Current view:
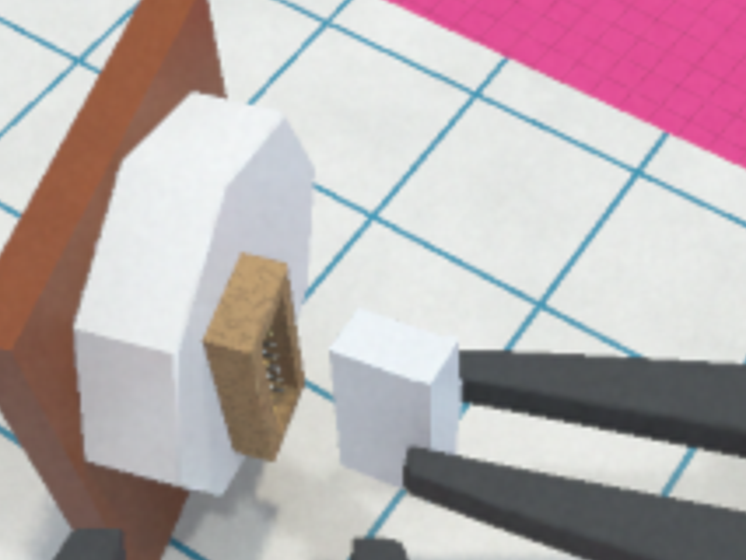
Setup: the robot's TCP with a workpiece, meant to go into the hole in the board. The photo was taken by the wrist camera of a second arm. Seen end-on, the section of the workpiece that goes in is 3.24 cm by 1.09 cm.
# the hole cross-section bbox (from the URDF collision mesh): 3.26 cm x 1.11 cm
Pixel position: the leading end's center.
(348, 389)

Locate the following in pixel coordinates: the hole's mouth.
(281, 369)

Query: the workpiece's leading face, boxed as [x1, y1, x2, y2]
[327, 307, 366, 465]

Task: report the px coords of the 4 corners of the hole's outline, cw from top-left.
(282, 294), (298, 388), (279, 435), (261, 346)

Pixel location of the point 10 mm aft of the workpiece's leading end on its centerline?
(397, 407)

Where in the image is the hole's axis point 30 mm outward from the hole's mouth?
(436, 408)

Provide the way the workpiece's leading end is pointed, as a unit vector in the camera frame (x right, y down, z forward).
[-0.89, -0.34, 0.30]

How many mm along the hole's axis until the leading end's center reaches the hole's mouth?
14 mm

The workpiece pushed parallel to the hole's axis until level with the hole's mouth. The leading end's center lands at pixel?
(277, 371)

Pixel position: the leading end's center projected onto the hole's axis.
(351, 386)

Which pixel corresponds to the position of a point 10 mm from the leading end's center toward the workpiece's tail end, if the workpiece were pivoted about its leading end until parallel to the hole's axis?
(400, 403)

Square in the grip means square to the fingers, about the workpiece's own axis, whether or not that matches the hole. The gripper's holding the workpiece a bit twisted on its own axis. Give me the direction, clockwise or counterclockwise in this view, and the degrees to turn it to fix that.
Counterclockwise, 11°

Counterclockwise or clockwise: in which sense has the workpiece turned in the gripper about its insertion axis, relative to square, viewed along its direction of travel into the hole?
Clockwise

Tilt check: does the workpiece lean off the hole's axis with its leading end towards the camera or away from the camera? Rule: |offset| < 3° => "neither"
Away

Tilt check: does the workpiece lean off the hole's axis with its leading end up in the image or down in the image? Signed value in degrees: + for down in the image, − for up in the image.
-6

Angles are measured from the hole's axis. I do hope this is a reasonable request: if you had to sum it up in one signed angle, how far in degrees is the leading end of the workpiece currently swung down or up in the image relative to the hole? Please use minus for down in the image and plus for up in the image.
+6°

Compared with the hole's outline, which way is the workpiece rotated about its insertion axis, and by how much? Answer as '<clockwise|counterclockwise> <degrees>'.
clockwise 10

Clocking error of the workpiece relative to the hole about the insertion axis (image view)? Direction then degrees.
CW 10 deg

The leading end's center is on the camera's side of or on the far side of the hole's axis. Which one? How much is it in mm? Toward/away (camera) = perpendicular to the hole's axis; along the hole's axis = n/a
Unclear from this view: probably between 5 mm to the camera's side and 7 mm to the far side. A closer look or another angle would help.
